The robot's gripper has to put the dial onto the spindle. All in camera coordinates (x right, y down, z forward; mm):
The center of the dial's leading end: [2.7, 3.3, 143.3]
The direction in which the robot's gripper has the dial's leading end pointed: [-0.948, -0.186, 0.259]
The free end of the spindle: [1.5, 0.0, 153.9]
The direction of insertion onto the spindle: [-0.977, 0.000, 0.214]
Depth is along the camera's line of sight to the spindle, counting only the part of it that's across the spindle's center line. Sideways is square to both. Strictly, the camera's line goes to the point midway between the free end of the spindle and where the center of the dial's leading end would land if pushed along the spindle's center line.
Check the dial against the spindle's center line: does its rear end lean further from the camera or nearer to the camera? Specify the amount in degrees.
nearer, 2.8 degrees

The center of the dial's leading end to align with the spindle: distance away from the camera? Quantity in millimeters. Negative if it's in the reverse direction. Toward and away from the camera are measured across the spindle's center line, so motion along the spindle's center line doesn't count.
10

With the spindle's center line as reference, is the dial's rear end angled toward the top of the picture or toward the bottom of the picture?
down

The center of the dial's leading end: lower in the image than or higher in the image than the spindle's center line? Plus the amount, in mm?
lower, 3 mm
